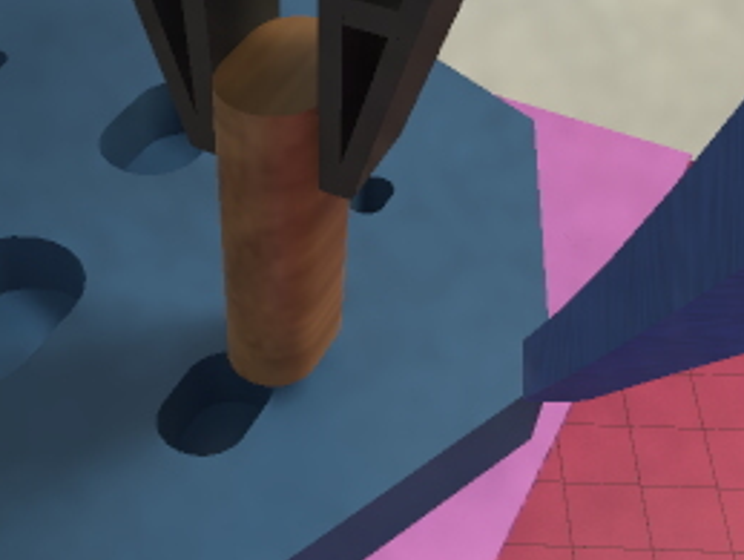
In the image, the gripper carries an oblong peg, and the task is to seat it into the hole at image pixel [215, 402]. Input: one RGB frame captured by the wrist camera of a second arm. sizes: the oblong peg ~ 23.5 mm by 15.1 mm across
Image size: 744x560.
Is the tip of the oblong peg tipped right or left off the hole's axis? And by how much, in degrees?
0.0 degrees
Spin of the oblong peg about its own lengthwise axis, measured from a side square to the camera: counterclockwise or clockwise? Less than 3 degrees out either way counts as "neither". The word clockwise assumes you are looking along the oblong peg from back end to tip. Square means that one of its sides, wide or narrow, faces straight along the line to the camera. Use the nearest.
clockwise
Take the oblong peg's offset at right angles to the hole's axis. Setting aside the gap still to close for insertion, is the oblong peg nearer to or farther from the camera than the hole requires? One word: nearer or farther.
farther
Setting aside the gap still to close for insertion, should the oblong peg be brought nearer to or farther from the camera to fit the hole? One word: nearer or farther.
nearer
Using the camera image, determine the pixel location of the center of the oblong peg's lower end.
[285, 336]
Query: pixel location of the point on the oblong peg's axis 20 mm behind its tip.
[286, 241]
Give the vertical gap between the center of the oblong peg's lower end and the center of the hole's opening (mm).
4
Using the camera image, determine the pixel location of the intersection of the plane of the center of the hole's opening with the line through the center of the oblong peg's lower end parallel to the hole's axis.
[285, 352]
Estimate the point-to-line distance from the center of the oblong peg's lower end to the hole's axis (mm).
16
